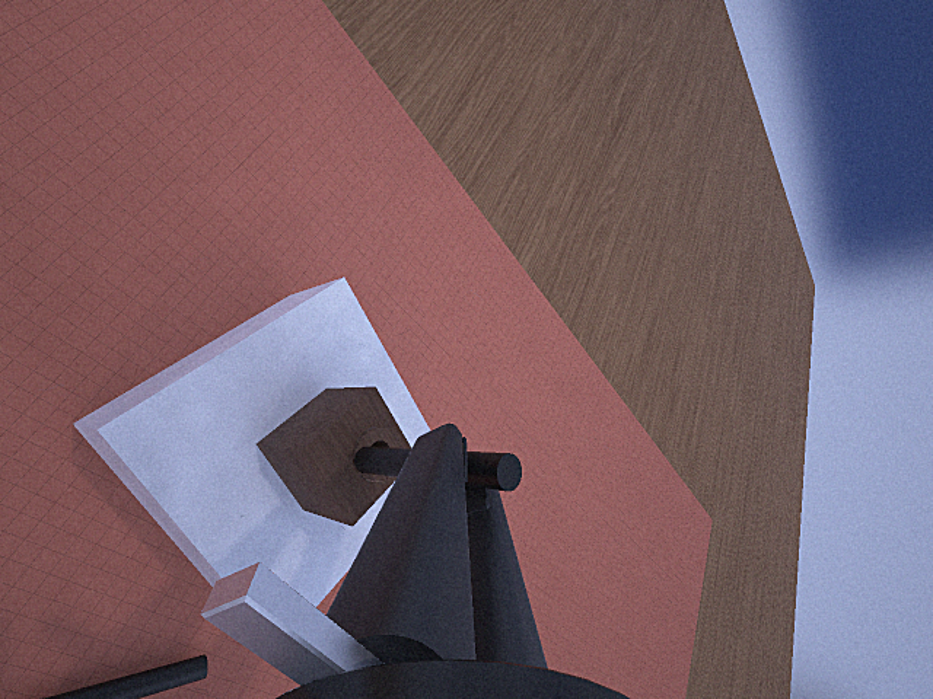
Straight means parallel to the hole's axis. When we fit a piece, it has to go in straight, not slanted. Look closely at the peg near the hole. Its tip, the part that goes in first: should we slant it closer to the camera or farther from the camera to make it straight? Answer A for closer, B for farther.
A
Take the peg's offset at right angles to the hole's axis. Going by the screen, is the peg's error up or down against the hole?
The error is down on the screen.
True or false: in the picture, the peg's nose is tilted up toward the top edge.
False
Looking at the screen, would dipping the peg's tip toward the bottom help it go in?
No
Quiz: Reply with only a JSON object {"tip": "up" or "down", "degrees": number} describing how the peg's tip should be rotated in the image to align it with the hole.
{"tip": "up", "degrees": 2}
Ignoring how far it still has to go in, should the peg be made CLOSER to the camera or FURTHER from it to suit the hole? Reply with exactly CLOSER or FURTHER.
FURTHER
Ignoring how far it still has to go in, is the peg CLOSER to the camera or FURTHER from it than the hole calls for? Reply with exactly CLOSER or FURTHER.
CLOSER
